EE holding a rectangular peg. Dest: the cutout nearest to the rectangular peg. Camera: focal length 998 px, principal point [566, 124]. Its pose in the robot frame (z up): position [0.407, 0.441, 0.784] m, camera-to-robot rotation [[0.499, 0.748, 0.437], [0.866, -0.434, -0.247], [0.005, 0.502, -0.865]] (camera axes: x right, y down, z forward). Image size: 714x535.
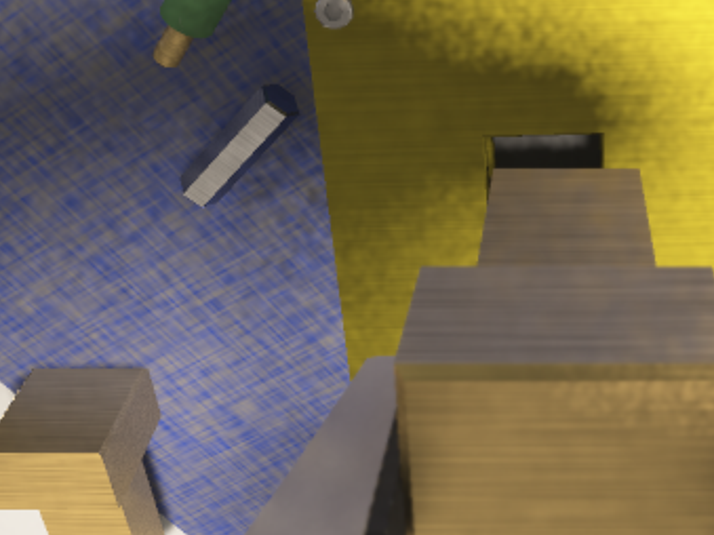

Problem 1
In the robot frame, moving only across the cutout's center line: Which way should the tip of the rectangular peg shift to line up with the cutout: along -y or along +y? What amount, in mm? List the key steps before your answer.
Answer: Move right ≈ -3.7 mm, along [0.52, 0.85, 0.01]
Move to the far side ≈ 9.2 mm, along [0.84, -0.52, 0.16]
y: -3.7 × 0.85 + 9.2 × -0.52 = -7.9 mm
Answer: -y, 7.9 mm
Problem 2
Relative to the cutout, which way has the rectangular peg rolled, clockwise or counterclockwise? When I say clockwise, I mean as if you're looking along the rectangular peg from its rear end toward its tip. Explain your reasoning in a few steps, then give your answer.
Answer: Across its tip, its midline runs from [494, 212] to [638, 212]
Matched to the cutout, that would run from [494, 214] to [638, 210]
So it's rolled about 2° clockwise
Answer: Clockwise
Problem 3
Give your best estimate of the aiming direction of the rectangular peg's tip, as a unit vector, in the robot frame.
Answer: [0.15, -0.08, -0.99]
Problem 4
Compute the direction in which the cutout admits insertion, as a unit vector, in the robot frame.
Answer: [0.15, -0.08, -0.99]
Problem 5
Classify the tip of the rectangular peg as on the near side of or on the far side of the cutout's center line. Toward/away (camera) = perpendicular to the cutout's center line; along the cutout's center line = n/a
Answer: Near side
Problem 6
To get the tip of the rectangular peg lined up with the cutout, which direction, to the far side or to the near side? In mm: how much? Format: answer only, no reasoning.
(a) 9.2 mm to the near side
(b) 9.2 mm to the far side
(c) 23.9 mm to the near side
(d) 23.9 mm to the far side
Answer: b
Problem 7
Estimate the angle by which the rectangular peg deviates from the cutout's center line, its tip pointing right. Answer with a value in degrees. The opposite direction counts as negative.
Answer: 0
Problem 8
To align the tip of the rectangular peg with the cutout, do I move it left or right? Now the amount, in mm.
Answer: Left, 3.7 mm
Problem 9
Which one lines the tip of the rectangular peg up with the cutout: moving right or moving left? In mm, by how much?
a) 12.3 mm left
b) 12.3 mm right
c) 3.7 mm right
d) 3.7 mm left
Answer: d
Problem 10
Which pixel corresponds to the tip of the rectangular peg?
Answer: [566, 212]
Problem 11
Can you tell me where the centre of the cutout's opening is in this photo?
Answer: [544, 172]
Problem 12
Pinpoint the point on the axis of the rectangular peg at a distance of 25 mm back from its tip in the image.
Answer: [566, 303]
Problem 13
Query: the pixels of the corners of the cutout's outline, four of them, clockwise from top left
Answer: [484, 138], [601, 134], [603, 206], [489, 209]
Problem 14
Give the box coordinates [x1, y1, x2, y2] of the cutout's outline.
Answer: [484, 134, 603, 209]
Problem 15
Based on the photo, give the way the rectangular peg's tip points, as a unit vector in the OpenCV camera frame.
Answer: [0.00, -0.35, 0.94]
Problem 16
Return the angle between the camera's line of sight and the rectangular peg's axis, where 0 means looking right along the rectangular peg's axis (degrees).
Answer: 26°
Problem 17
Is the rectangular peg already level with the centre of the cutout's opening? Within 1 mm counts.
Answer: No
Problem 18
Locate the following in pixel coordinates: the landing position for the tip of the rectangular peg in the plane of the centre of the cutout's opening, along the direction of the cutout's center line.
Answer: [566, 125]
